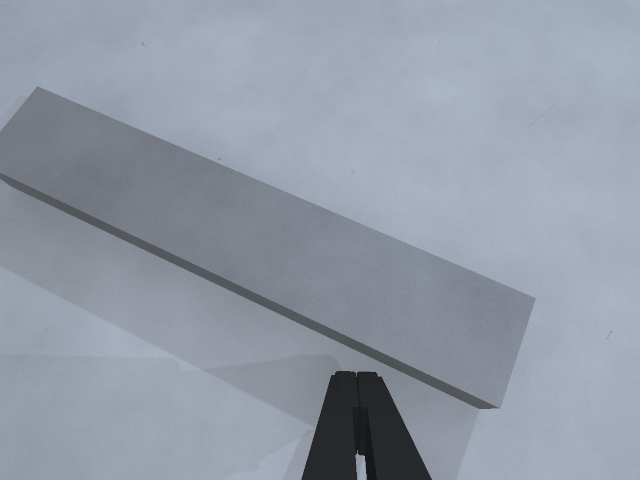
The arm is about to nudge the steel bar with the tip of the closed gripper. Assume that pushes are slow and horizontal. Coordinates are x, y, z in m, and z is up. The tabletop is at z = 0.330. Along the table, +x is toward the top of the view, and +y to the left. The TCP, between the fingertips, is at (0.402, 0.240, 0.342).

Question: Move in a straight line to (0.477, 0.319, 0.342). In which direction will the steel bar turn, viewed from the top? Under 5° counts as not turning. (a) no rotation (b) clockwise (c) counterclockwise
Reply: a
